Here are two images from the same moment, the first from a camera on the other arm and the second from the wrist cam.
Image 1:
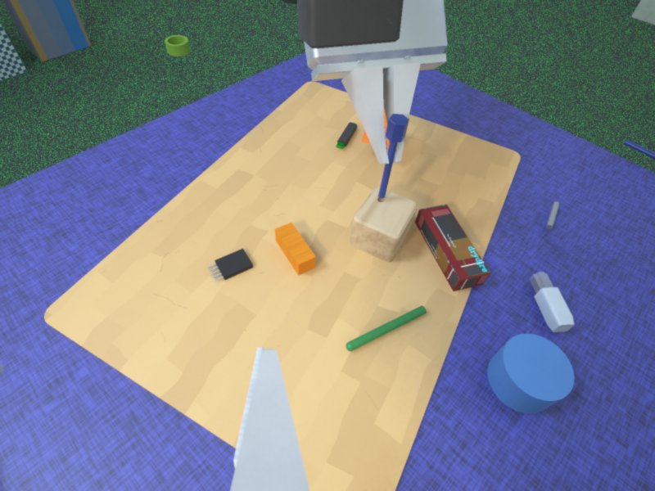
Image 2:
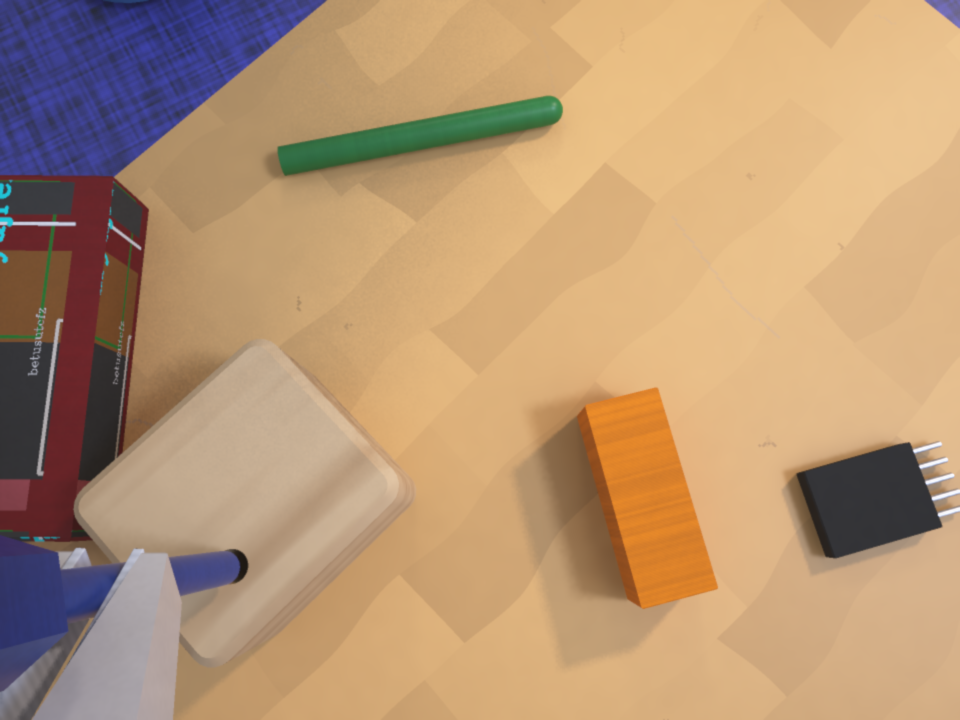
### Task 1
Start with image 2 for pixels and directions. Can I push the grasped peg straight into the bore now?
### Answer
Yes. It's lined up and straight, so push it straight in.

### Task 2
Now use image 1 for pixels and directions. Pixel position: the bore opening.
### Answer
(380, 199)

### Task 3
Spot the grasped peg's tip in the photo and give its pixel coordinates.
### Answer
(381, 196)

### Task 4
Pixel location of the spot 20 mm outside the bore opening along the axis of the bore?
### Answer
(384, 181)

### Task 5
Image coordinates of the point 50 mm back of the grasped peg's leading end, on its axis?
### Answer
(392, 146)

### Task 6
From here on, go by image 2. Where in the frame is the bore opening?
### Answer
(231, 566)

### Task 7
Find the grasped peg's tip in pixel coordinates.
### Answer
(223, 568)

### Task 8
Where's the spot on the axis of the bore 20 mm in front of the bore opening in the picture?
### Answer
(183, 575)

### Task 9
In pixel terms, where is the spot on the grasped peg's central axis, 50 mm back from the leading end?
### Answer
(49, 599)

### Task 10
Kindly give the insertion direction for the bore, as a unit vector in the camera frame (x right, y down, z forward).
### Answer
[0.00, 0.20, 0.98]

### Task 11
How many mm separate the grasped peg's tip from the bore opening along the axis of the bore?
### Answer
4 mm

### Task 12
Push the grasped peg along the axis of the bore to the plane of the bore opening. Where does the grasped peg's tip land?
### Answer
(231, 566)

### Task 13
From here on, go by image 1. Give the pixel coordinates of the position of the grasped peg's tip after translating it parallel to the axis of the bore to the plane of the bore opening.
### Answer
(380, 199)

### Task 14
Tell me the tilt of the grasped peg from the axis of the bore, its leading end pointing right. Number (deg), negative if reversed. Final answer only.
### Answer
0
